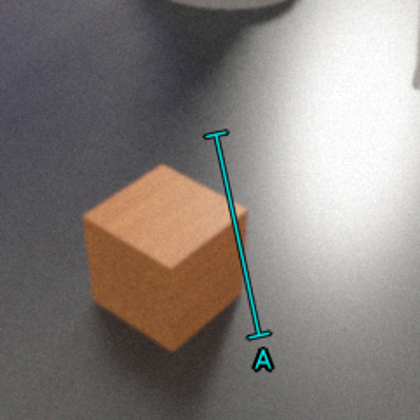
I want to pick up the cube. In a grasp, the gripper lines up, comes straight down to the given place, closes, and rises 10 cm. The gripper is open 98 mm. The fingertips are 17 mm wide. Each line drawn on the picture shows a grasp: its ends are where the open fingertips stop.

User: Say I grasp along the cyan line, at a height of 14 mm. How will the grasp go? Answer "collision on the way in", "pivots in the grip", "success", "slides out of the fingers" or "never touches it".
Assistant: slides out of the fingers
